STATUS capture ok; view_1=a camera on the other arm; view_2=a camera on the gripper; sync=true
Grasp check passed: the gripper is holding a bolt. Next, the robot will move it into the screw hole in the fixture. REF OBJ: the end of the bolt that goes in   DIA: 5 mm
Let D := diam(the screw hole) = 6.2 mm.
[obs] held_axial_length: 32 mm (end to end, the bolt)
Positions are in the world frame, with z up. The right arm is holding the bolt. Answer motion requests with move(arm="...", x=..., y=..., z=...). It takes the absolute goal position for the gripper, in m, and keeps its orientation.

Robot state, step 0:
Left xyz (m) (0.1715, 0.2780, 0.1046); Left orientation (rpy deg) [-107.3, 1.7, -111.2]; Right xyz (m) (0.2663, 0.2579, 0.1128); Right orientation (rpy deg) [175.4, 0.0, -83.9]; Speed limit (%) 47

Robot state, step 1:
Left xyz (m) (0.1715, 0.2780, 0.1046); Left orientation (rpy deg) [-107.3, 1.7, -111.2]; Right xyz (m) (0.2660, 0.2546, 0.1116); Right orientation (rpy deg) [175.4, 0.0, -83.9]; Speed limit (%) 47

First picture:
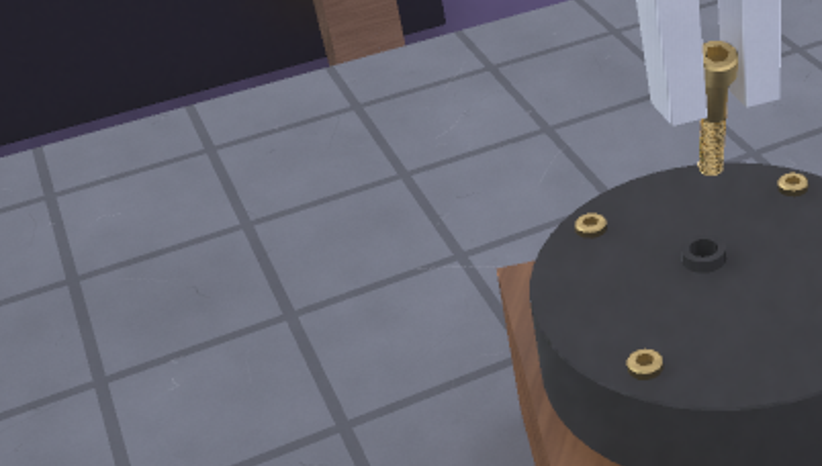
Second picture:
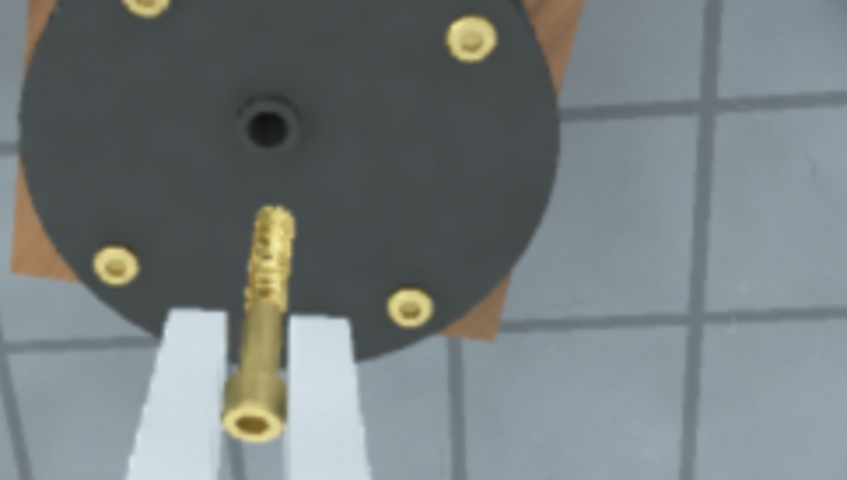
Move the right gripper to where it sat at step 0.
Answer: move(arm="right", x=0.2663, y=0.2579, z=0.1128)
